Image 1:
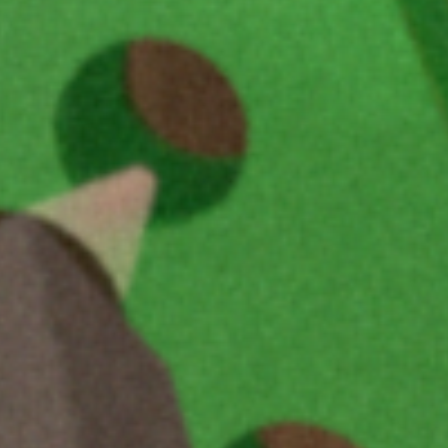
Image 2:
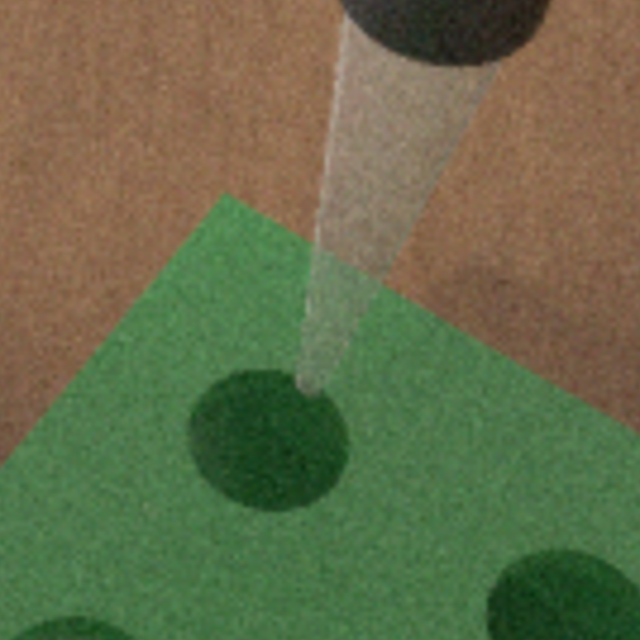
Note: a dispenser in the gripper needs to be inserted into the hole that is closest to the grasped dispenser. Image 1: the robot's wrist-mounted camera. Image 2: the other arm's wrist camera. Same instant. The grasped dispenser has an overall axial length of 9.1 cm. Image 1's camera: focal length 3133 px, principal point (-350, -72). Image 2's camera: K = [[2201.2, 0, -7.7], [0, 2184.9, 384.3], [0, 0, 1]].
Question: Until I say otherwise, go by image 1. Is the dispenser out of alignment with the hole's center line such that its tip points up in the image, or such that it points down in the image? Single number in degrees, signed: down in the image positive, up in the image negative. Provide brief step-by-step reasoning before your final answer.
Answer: Tip at (138, 183)
20 mm back along its center line: (90, 236)
If it were straight, that would be at (81, 242)
The difference has a component of 6.4 px up in the image
At about 15.5 px/mm, that's 6.4 / 15.5 = 0.4 mm
Its rear end leans asin(0.4 / 20) = 1° that way, so its tip points down in the image
So: 1
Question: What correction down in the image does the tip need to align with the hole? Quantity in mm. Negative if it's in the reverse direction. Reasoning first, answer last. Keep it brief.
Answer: Tip at (138, 183), hole at (150, 133)
Gap along the axis ≈ 11.1 mm
Pushed straight in, it lands at (165, 155)
Its miss has a component of 21.1 px down in the image
Scale that way ≈ 13.55 px/mm
Offset = 21.1 / 13.55 = 1.6 mm
So: -1.6
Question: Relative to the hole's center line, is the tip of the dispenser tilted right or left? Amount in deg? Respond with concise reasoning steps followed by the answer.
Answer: Tip at (138, 183)
20 mm back along its center line: (90, 236)
If it were straight, that would be at (81, 242)
The difference has a component of 9.0 px right
At about 15.67 px/mm, that's 9.0 / 15.67 = 0.6 mm
Its rear end leans asin(0.6 / 20) = 2° that way, so its tip points left
So: left, 2°
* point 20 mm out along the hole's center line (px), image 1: (97, 184)
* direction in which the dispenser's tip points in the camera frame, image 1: [0.30, -0.09, 0.95]
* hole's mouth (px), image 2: (268, 439)
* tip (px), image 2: (310, 383)
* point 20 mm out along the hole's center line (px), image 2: (304, 321)
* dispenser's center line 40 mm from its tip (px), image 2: (411, 75)
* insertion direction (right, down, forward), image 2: [-0.03, 0.49, 0.87]
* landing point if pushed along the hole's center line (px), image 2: (289, 446)
